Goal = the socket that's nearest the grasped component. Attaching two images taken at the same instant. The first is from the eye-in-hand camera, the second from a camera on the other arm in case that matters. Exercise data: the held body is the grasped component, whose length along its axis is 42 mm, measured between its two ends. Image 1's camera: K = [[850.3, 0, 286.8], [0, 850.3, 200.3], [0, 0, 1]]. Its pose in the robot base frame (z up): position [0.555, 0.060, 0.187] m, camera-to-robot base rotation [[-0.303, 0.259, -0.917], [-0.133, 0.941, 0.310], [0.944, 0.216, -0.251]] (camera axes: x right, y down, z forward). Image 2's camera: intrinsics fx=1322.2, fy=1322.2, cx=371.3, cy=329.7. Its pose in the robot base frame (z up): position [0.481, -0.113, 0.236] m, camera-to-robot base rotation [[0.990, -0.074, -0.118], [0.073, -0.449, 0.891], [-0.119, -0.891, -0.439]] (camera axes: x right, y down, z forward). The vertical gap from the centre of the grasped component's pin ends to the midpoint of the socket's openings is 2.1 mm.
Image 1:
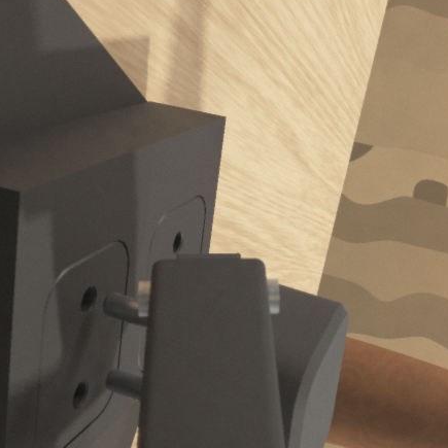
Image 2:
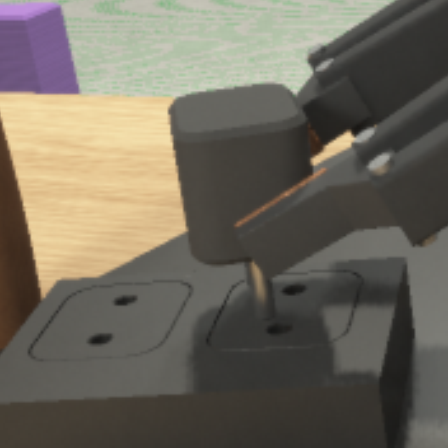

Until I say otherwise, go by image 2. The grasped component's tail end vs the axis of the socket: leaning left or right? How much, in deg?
1° right

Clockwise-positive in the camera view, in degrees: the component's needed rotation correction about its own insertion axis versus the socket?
16°

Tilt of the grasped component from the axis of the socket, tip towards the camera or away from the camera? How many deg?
2° towards

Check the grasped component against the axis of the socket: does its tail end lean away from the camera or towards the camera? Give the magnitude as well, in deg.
2° away

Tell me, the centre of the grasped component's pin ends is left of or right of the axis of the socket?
left

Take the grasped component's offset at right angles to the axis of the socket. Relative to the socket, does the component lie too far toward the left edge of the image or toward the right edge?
It lies too far toward the left edge.

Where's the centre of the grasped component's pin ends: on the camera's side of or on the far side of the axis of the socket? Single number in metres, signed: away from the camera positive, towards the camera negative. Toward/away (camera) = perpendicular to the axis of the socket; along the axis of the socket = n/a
0.0015

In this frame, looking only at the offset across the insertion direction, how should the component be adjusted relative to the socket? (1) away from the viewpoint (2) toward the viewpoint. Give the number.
2
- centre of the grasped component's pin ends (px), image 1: [108, 341]
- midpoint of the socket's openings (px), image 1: [84, 348]
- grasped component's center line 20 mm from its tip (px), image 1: [204, 375]
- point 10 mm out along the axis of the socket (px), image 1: [133, 362]
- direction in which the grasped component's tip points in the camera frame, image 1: [-0.93, -0.26, 0.25]
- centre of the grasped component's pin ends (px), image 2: [261, 300]
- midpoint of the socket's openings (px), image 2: [287, 308]
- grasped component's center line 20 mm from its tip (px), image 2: [249, 211]
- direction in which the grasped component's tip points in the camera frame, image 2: [0.10, 0.91, 0.40]
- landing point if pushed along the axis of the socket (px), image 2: [263, 309]
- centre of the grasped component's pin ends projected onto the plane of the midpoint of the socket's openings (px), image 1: [98, 338]

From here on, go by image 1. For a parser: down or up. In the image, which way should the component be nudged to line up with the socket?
down

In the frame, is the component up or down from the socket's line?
It's up from the line in the frame.
